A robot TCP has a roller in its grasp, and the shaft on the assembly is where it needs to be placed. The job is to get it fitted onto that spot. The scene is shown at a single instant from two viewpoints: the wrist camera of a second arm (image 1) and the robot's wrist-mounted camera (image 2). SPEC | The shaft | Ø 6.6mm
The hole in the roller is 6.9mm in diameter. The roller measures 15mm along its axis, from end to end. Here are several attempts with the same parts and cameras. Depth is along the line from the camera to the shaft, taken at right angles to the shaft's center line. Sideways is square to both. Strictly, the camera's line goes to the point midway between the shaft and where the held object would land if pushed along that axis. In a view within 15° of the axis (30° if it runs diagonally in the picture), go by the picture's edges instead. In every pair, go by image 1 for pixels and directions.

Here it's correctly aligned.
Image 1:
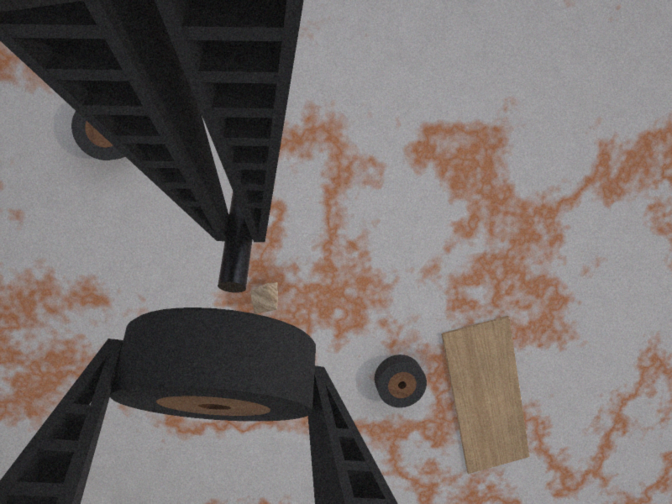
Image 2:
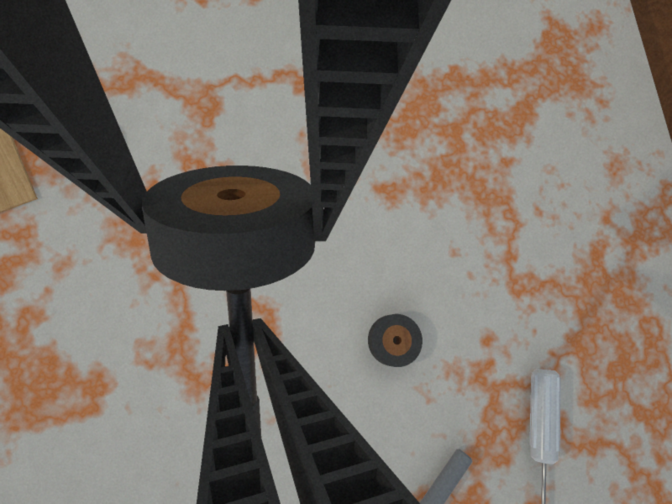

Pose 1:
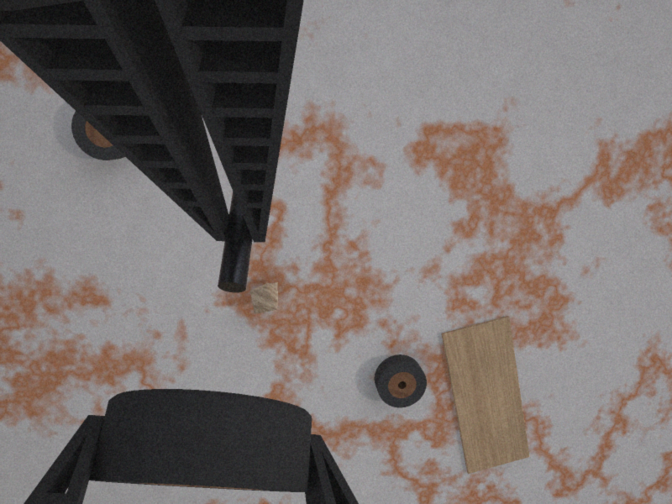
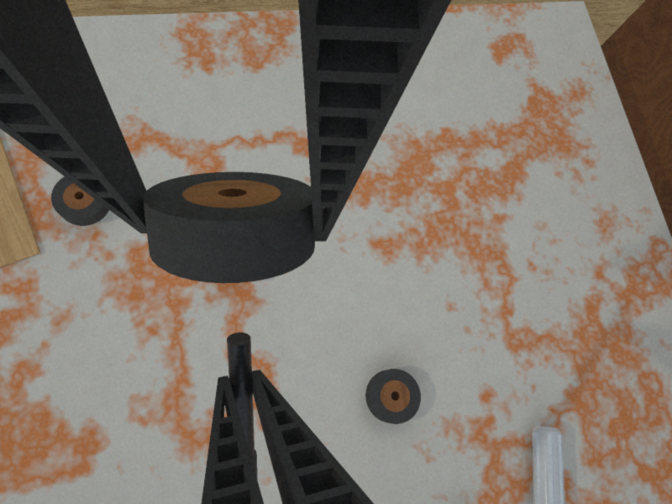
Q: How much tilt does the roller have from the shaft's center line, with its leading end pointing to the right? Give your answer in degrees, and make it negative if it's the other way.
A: 0

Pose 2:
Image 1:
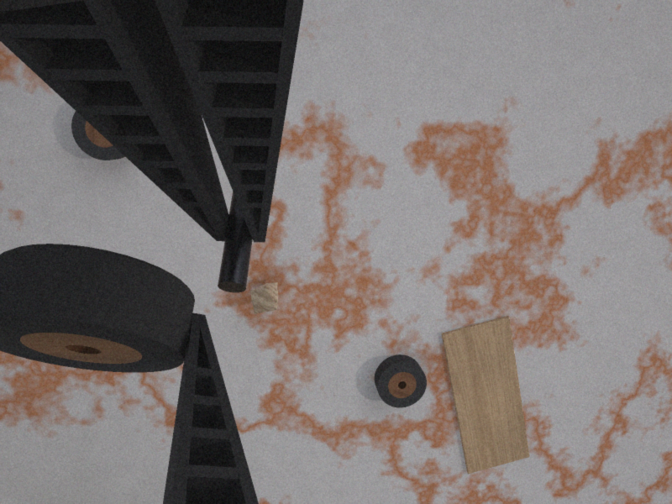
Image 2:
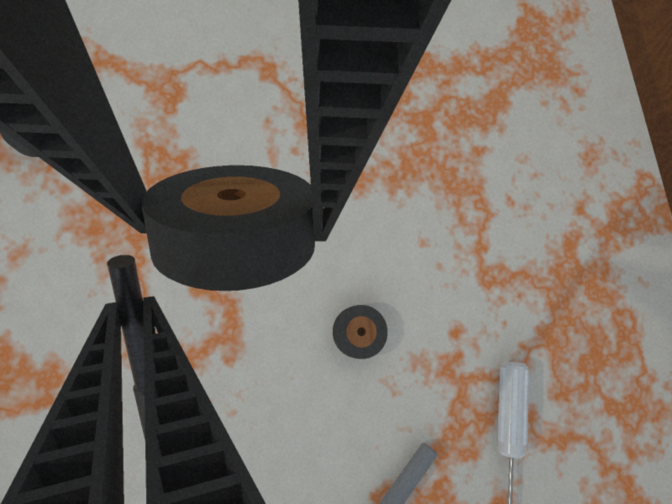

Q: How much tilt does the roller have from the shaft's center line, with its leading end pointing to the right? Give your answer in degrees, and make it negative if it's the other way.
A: 0

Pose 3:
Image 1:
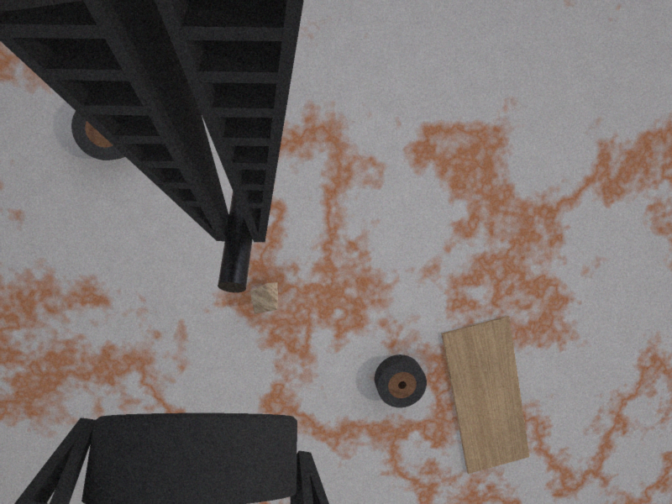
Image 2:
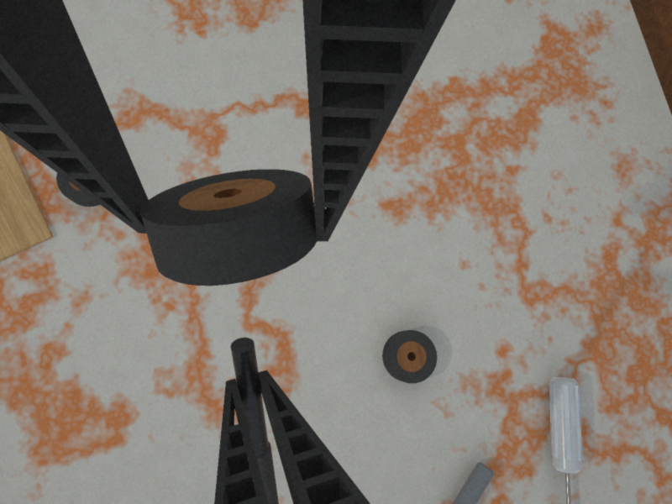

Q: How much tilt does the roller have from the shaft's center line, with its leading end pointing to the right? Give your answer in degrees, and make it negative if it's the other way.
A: -4
